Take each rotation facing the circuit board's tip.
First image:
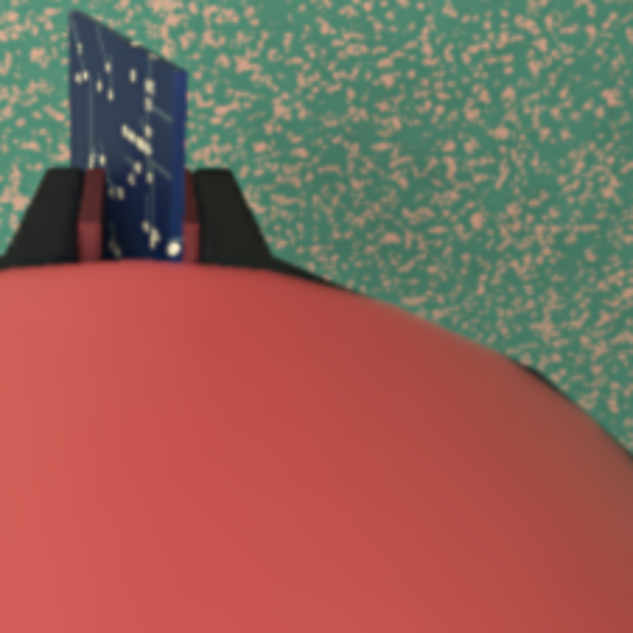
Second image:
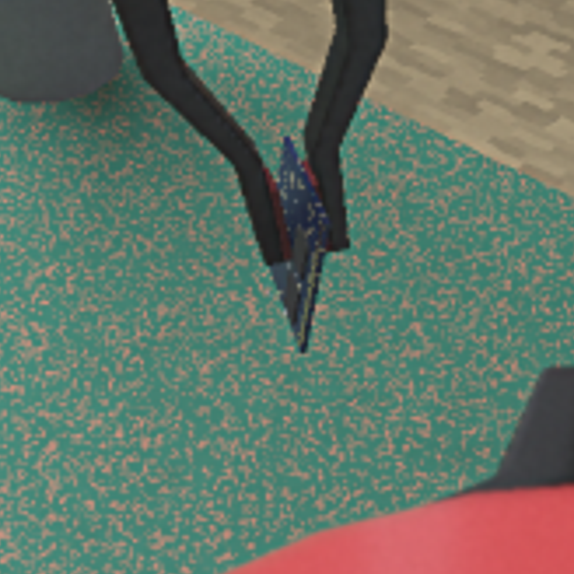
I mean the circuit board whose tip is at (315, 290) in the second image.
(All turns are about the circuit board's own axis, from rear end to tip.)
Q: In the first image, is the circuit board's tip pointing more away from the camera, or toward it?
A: Away

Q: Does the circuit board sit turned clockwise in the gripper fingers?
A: Yes
